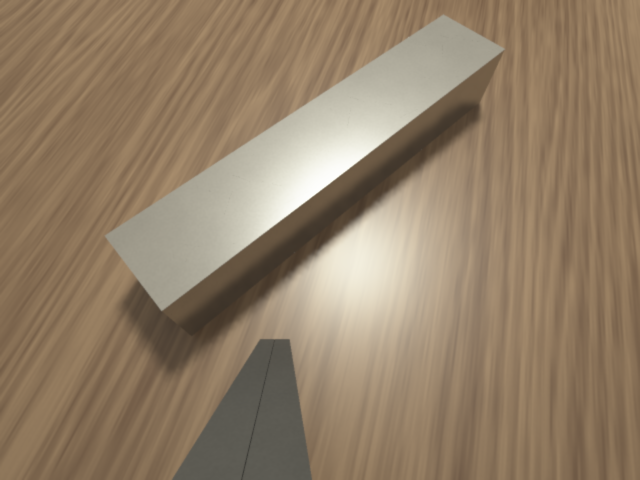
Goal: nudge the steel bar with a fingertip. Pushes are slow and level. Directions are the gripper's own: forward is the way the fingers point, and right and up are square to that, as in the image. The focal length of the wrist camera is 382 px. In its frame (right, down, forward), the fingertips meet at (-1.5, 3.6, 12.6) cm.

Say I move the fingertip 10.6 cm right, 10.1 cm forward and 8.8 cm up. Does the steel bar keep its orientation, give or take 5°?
Yes
